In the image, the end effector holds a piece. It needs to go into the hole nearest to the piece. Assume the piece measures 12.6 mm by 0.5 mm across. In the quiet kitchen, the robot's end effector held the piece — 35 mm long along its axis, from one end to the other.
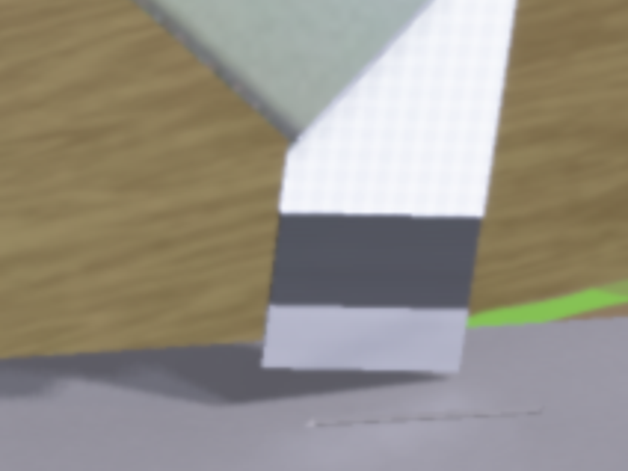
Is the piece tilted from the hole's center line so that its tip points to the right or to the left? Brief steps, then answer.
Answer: Tip at [359, 368]
20 mm back along its center line: [403, 50]
If it were straight, that would be at [332, 51]
The difference has a component of 70.7 px to the right
At about 16.96 px/mm, that's 70.7 / 16.96 = 4.2 mm
Its top leans asin(4.2 / 20) = 12° that way, so its tip points to the left
=> Left

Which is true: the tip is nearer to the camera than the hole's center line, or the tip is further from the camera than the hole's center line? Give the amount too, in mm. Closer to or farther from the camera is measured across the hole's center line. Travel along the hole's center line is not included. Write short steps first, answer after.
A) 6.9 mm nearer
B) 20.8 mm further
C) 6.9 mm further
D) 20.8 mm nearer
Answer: Tip at [359, 368], hole at [423, 416]
Gap along the axis ≈ 1.8 mm
Pushed straight in, it lands at [361, 396]
Its miss has a component of 26.7 px further from the camera
Scale that way ≈ 3.87 px/mm
Offset = 26.7 / 3.87 = 6.9 mm
=> C

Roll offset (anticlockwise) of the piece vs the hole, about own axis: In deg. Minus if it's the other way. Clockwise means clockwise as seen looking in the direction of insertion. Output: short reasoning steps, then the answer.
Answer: Across its tip, its midline runs from [262, 366] to [456, 370]
Matched to the hole, that would run from [262, 354] to [458, 382]
So it's rolled about 27° anticlockwise
=> 27

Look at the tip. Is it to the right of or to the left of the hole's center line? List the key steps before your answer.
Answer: Tip at [359, 368], hole at [423, 416]
Gap along the axis ≈ 1.8 mm
Pushed straight in, it lands at [361, 396]
Its miss has a component of 59.4 px to the left
Scale that way ≈ 16.58 px/mm
Offset = 59.4 / 16.58 = 3.6 mm
=> Left

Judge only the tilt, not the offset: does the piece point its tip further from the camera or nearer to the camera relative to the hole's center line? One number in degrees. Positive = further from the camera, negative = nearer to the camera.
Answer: 2
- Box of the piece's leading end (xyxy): [261, 365, 457, 371]
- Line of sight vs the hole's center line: 76°
